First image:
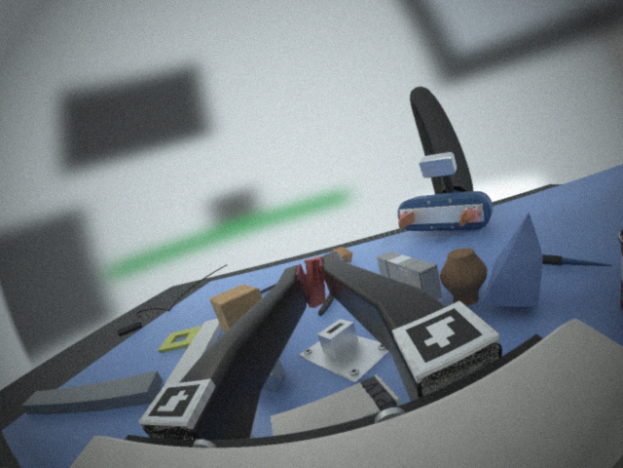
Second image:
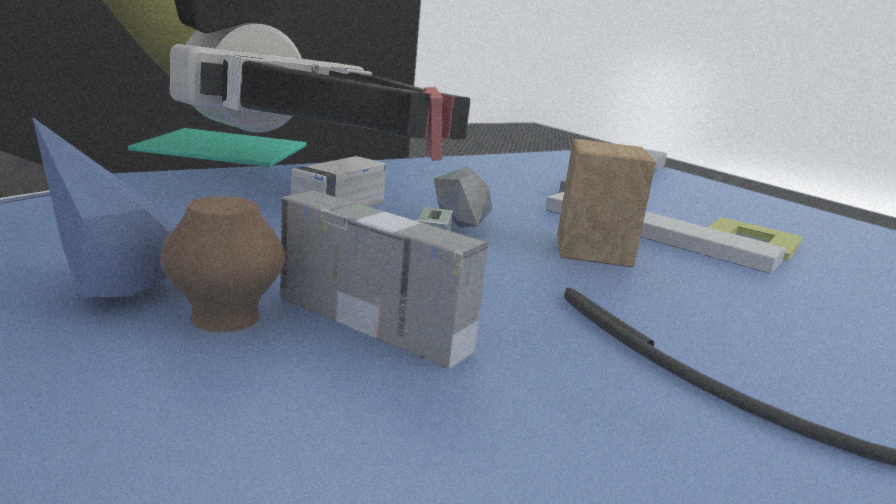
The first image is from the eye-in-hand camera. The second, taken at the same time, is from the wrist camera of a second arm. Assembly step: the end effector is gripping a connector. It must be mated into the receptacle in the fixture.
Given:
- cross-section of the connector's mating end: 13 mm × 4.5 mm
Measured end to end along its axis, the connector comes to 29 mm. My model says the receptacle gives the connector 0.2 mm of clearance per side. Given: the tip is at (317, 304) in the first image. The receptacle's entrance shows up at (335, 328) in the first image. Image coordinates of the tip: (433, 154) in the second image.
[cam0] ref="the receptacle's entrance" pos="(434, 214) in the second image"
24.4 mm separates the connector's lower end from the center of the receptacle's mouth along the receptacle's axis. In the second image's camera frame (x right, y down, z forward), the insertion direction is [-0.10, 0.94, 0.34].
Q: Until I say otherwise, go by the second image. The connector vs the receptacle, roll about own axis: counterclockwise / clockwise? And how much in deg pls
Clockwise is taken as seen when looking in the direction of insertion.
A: Counterclockwise, 20 deg
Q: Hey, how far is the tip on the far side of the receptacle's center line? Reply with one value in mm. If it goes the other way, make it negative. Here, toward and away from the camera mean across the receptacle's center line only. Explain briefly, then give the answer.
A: The second image: tip at (433, 154), receptacle at (434, 214)
The first image: tip at (317, 304), receptacle at (335, 328)
Let g be the gap along the axis, d the offset away from the second image's camera, and s the offset to the right in the second image
s ≈ -2.9 mm
In the second image it looks 26.5 mm out along the axis: 0.96 g + 0.28 d = 26.5
In the first image it looks -6.4 mm across the axis (right is positive): -0.75 d - 0.66 s = -6.4
Solving: g = 24.4 mm, d = 11.1 mm
Final answer: 11.1
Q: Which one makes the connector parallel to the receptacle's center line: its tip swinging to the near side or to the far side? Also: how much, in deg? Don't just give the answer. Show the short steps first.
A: If it were straight, the connector would be seen about 79° from end-on
It's seen about 66° from end-on
Its upper end leans 79 - 66 = 13° to the near side, so its tip points to the far side
Final answer: Near side, 13 deg
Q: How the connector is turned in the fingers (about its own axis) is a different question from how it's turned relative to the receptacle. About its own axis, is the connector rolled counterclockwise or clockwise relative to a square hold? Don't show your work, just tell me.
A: Clockwise
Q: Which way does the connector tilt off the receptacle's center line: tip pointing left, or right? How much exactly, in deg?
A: Right, 5 deg
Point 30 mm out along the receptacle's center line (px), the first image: (323, 288)
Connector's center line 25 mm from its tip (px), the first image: (314, 264)
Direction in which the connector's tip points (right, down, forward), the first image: [0.06, 1.00, 0.04]
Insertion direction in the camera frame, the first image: [0.28, 0.95, 0.12]
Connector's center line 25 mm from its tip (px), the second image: (433, 100)
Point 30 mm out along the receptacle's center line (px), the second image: (441, 147)
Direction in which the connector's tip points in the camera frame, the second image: [0.00, 0.84, 0.54]
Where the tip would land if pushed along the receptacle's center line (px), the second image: (429, 207)
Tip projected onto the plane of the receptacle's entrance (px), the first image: (327, 337)
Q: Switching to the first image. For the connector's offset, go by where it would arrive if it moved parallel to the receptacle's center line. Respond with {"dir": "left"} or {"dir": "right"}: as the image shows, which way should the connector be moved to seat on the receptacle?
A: {"dir": "right"}
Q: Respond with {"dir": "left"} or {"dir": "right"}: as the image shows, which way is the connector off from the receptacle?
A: {"dir": "left"}
